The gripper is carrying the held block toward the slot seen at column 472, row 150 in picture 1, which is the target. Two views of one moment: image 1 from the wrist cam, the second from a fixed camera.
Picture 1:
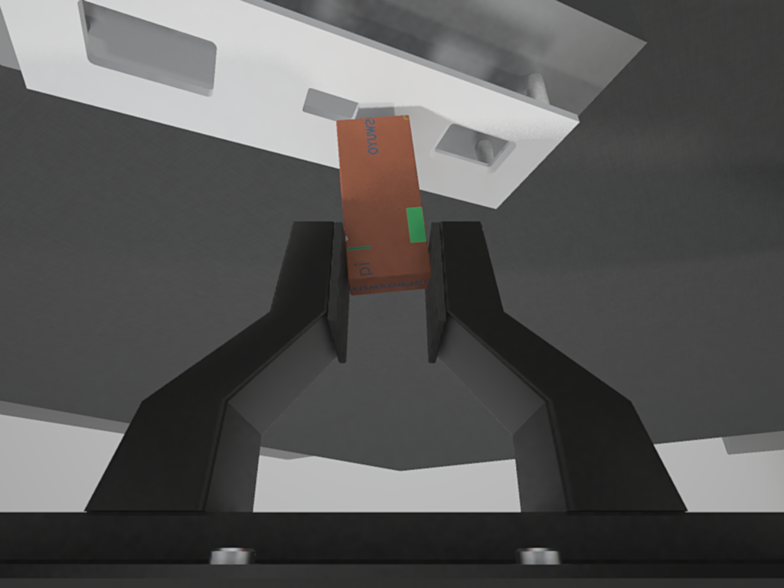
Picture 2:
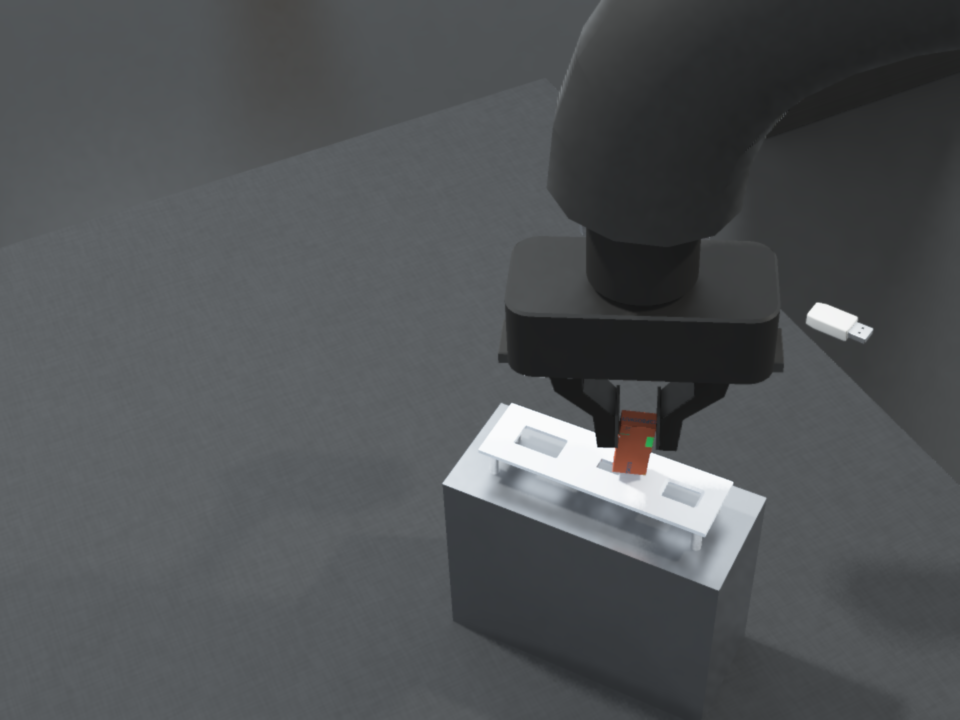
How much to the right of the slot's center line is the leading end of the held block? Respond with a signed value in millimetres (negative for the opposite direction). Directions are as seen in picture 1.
-23.1
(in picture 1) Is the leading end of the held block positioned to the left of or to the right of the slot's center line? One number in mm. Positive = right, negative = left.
-23.1
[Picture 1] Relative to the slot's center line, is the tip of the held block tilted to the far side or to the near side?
Near side
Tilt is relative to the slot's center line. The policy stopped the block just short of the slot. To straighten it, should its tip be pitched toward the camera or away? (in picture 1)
Its tip should be pitched away from the camera.
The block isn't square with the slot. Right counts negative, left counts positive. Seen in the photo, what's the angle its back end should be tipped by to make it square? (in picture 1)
4°
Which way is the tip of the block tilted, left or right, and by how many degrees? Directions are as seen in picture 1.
Left, 4 degrees
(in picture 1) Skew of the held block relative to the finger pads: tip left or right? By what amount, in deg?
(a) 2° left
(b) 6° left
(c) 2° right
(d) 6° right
b
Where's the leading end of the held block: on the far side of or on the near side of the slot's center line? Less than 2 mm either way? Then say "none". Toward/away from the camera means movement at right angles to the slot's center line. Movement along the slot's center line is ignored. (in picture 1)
Near side
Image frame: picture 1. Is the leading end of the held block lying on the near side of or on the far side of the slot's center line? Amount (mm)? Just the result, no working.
Near side, 13.9 mm
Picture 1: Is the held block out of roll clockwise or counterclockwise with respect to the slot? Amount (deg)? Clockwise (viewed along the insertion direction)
Counterclockwise, 22°
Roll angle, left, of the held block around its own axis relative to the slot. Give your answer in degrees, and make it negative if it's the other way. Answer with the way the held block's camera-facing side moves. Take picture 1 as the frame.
22
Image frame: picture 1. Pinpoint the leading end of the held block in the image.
(373, 130)
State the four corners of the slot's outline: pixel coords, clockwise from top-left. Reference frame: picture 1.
(452, 126), (512, 145), (490, 171), (433, 154)
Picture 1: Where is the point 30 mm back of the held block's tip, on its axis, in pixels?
(386, 250)
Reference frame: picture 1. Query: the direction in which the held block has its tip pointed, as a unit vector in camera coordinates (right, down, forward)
[-0.10, -0.93, 0.35]
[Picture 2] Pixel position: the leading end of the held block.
(629, 466)
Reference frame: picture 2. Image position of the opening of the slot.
(681, 492)
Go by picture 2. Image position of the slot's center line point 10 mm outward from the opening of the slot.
(682, 478)
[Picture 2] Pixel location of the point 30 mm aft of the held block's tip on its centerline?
(637, 429)
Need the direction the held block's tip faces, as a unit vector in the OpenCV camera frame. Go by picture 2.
[-0.03, 0.62, 0.78]
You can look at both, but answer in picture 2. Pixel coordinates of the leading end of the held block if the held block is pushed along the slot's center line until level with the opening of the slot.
(629, 472)
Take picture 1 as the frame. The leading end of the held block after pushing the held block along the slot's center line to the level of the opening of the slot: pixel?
(372, 117)
